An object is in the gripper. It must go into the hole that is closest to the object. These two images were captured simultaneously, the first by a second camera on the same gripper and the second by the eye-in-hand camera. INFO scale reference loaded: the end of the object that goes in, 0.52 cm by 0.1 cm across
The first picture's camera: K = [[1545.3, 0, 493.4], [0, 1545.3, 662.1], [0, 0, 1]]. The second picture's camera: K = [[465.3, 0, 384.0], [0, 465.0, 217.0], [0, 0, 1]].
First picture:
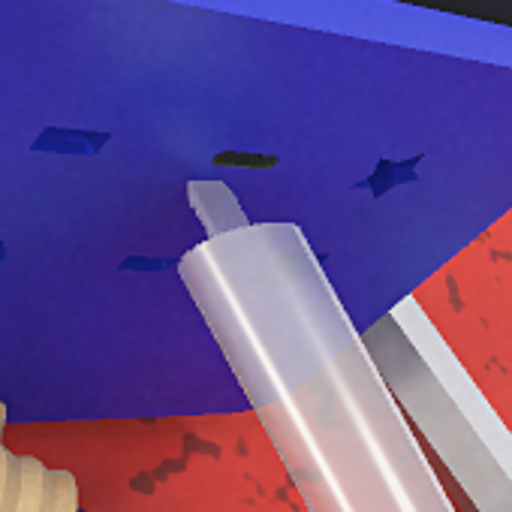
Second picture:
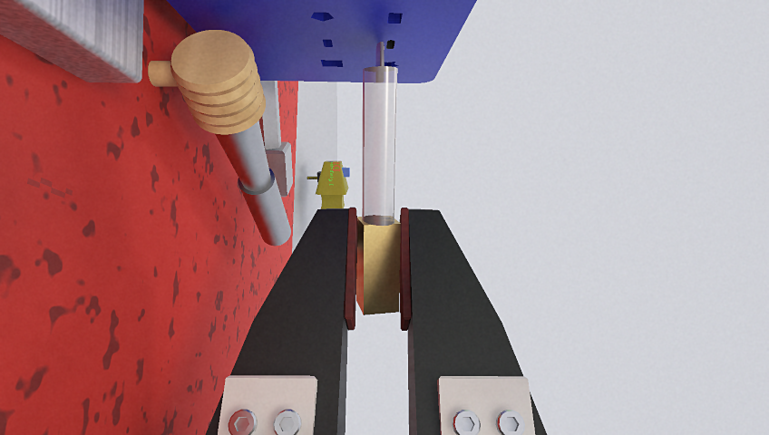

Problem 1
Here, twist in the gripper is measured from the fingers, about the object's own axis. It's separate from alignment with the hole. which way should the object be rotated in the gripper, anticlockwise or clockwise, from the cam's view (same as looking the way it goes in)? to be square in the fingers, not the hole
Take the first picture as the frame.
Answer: anticlockwise
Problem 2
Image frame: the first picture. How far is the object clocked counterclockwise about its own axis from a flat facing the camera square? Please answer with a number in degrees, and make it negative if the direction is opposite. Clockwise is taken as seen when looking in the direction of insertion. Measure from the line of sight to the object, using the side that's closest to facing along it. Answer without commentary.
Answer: +32
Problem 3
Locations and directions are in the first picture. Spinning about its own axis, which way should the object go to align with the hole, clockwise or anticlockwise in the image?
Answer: It should go anticlockwise.
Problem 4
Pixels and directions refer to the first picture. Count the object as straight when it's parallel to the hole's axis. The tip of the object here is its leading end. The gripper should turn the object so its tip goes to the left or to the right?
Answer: So the tip goes to the right.
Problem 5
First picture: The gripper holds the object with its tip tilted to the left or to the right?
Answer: The tip is tilted to the left.
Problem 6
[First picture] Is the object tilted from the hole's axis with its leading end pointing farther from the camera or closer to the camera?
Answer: closer
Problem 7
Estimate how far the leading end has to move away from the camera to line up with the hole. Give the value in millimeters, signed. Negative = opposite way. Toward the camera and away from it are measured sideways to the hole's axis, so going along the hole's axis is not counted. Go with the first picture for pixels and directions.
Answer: 0
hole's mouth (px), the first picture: (245, 160)
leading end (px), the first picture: (204, 183)
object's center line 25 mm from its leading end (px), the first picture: (361, 469)
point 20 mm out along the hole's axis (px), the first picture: (335, 395)
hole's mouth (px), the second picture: (390, 44)
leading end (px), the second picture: (380, 42)
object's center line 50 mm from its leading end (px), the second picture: (377, 247)
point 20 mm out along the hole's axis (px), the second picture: (389, 127)
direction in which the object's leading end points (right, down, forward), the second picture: [0.01, -0.98, -0.21]
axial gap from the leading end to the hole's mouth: 1 mm
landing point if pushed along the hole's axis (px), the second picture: (380, 40)
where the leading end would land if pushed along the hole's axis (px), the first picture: (201, 177)
